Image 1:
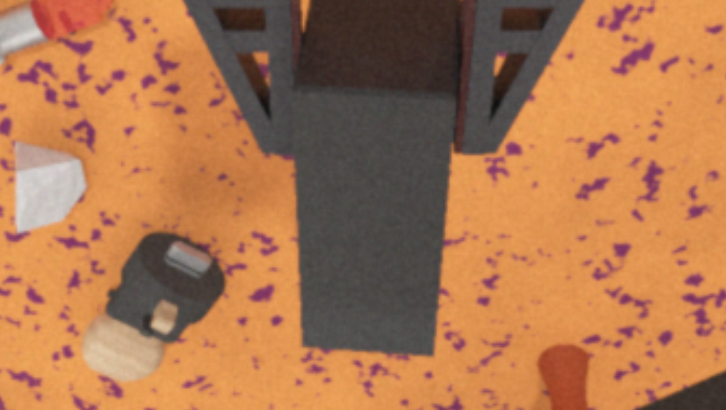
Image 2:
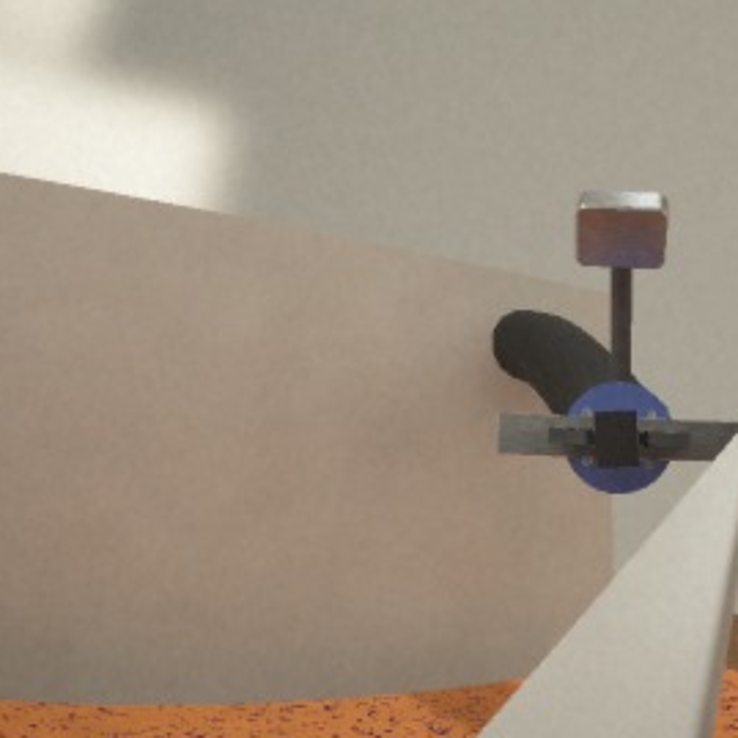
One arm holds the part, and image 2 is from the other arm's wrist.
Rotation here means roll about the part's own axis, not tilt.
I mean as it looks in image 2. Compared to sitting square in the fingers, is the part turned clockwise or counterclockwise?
counterclockwise
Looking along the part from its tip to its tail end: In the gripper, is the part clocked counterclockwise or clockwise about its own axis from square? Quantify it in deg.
5.4 deg counterclockwise
